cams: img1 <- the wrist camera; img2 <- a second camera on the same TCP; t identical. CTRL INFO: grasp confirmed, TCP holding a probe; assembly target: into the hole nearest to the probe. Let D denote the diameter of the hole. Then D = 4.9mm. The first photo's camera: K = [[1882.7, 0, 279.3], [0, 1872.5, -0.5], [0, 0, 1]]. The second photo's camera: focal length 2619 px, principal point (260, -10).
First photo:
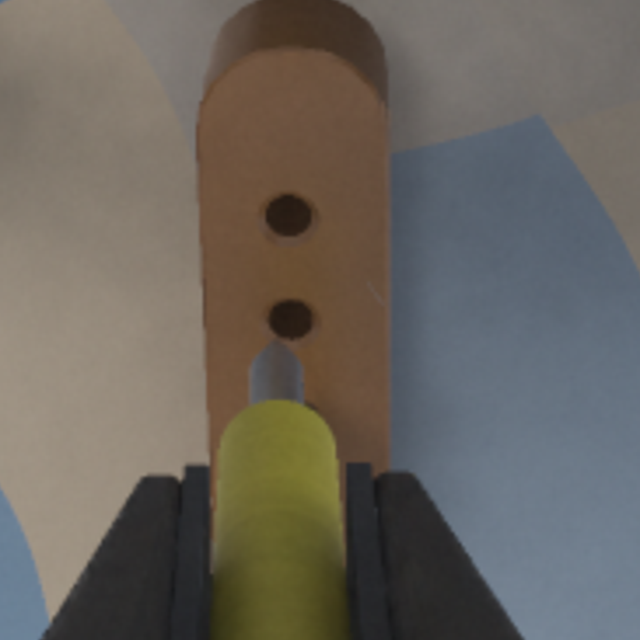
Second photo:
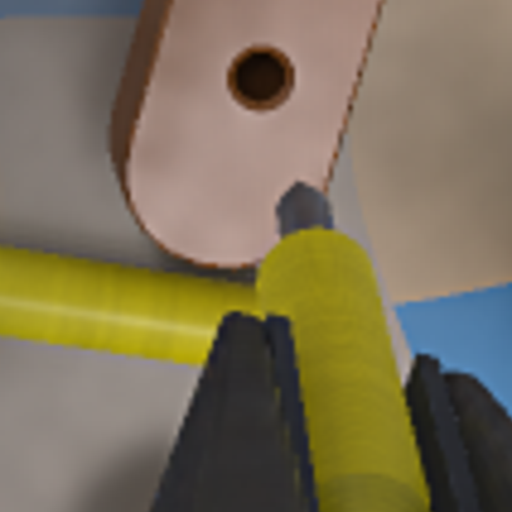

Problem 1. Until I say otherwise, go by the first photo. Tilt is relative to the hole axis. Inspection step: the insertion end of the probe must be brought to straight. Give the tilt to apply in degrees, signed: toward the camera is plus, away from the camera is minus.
8°

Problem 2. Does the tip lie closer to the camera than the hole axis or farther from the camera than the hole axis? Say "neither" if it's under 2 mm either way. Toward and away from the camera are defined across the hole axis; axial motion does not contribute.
closer

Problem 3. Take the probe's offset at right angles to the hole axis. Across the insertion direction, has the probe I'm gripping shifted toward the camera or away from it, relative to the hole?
It has shifted toward the camera.

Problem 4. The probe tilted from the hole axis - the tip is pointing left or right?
left

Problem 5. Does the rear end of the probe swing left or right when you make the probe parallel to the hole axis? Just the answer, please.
left
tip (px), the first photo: (276, 341)
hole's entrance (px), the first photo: (288, 219)
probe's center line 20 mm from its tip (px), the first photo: (277, 440)
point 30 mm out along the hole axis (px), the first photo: (275, 370)
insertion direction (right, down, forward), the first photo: [0.04, -0.34, 0.94]
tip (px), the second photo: (298, 183)
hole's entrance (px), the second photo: (261, 78)
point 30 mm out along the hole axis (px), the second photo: (310, 143)
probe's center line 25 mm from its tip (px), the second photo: (318, 297)
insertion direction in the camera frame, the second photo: [-0.14, -0.15, 0.98]
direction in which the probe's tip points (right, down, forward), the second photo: [-0.05, -0.27, 0.96]
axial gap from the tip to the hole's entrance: 30.8 mm
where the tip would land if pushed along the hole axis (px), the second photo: (249, 111)
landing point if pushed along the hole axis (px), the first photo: (289, 190)

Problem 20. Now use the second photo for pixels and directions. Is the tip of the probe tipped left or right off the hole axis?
right

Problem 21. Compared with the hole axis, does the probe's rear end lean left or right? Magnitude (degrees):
5° left

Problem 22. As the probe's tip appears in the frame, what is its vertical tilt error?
Tip tilted up
